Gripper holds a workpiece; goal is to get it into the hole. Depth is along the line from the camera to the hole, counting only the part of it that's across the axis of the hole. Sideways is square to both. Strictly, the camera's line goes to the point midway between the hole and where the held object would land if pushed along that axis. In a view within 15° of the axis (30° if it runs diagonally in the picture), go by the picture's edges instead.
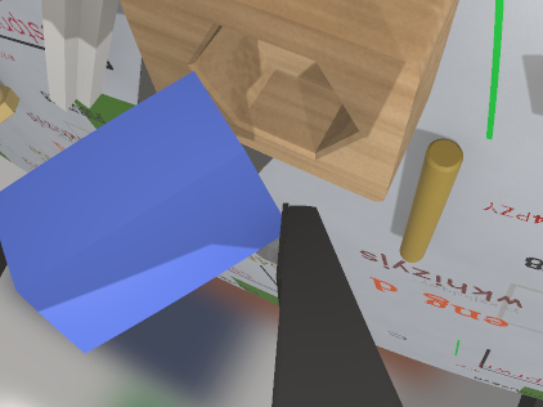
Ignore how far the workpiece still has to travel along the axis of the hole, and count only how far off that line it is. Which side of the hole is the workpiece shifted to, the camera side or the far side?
The far side, 1 mm.
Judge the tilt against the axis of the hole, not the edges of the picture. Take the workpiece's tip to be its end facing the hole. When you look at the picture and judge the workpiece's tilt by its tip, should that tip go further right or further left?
The tip should go further left.
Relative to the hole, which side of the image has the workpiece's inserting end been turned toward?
Right
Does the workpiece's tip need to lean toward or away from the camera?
It needs to lean away from the camera.
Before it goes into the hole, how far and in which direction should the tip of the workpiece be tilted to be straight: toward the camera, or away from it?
18° away from the camera
